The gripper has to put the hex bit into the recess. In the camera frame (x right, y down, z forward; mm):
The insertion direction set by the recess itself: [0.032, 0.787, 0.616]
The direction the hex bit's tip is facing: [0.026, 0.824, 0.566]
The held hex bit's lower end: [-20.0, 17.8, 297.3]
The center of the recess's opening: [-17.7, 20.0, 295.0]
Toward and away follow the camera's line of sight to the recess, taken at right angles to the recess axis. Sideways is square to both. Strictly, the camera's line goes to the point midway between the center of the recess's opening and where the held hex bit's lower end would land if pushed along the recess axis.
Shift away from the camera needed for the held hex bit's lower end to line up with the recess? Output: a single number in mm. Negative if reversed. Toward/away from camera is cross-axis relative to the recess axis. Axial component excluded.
-3
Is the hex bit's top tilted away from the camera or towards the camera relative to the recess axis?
away
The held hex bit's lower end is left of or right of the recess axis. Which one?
left
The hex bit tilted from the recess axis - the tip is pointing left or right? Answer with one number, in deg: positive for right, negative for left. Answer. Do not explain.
-1
